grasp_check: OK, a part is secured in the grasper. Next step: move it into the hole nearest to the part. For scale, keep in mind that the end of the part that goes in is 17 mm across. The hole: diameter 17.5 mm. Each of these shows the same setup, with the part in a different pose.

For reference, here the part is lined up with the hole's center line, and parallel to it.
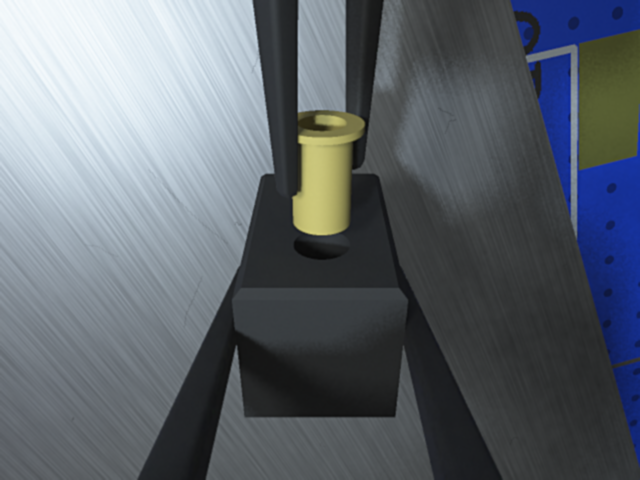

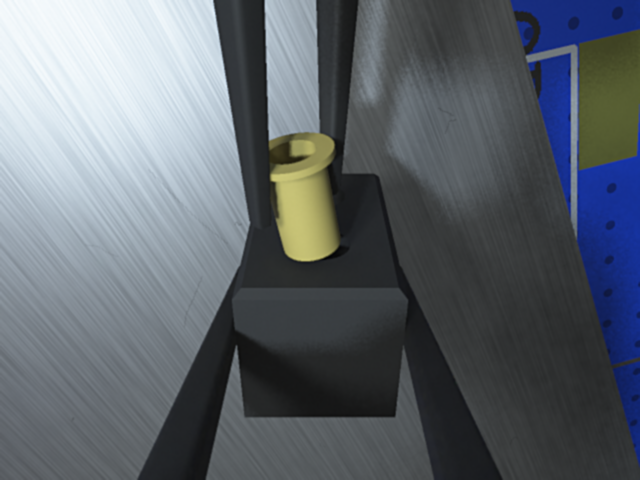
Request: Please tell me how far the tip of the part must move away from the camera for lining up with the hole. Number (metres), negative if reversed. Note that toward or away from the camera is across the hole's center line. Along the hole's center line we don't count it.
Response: 0.0049
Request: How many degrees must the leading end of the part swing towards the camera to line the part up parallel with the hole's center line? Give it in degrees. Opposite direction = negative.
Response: 5
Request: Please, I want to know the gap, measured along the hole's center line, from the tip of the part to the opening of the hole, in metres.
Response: 0.0035

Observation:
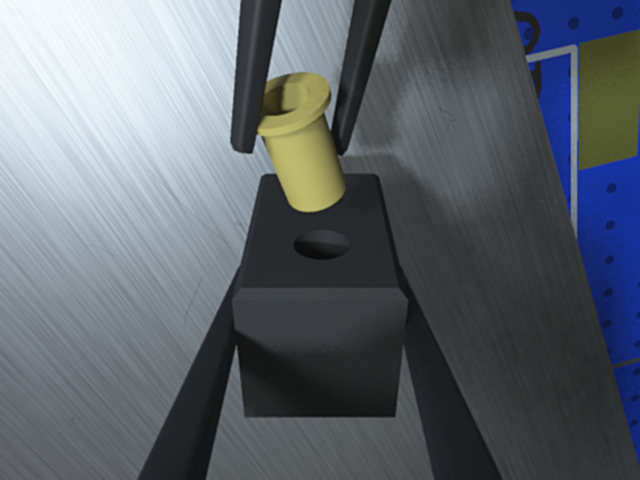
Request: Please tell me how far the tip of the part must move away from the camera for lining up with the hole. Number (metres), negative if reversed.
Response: 0.0042
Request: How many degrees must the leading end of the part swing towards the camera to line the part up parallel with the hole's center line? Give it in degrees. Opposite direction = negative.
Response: 16
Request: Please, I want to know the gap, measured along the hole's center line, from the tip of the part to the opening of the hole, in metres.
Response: 0.0204

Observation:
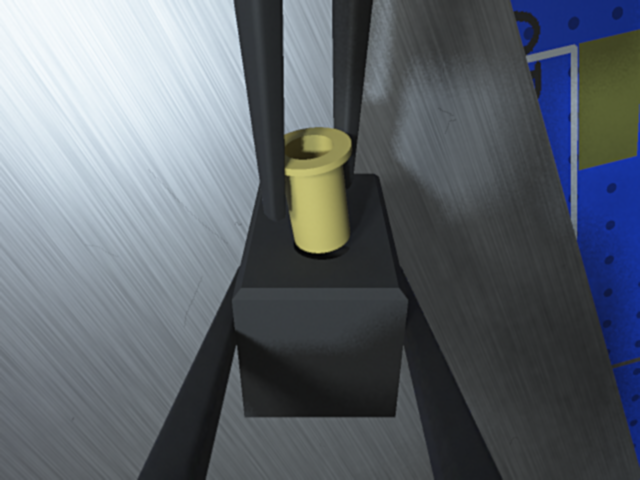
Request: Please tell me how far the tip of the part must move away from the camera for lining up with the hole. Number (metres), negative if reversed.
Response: -0.0001
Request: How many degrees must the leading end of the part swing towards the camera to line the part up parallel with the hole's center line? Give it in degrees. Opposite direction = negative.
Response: 8
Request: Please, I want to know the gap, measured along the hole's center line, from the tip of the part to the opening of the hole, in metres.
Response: 0.0034

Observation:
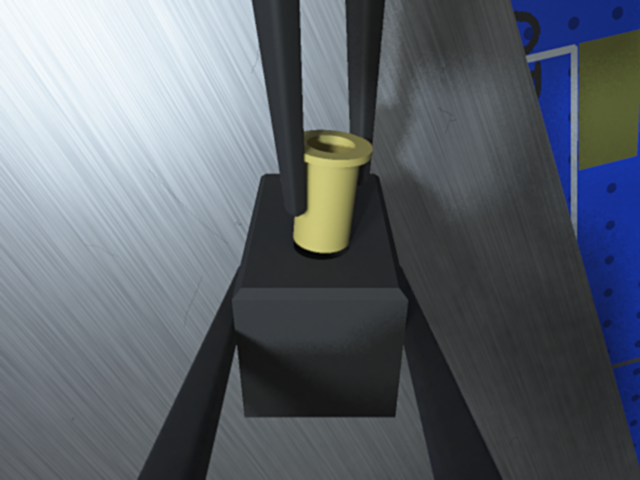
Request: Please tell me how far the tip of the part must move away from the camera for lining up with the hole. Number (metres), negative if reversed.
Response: 0.0001
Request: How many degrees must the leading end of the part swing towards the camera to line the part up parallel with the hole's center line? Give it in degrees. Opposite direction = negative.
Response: 0
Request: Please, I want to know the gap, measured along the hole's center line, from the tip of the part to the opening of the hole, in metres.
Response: 0.0025

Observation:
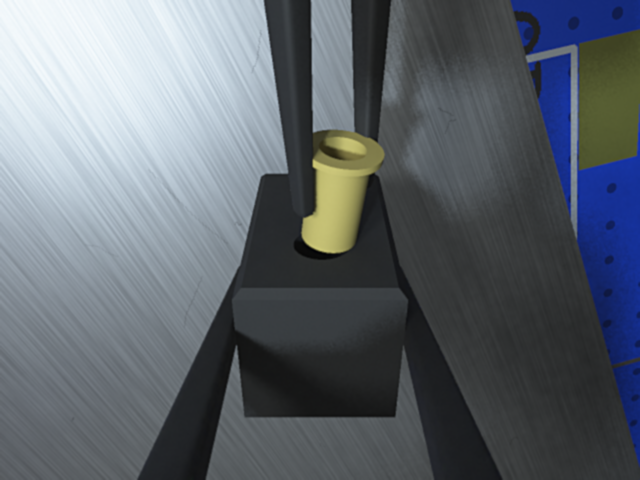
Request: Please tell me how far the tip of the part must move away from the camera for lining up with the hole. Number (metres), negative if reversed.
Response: -0.0024
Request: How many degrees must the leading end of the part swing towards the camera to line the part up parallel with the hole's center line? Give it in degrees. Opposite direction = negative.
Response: 6
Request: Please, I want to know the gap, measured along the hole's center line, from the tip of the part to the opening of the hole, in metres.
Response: 0.0018

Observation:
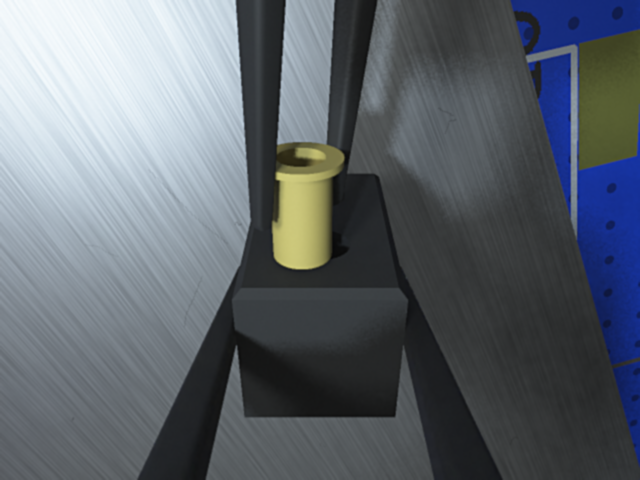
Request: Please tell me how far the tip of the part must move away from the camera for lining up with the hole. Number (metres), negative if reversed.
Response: 0.0069
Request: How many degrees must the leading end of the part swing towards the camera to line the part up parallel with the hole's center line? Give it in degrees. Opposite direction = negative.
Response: 0
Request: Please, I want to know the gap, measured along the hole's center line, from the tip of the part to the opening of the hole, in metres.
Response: 0.0013
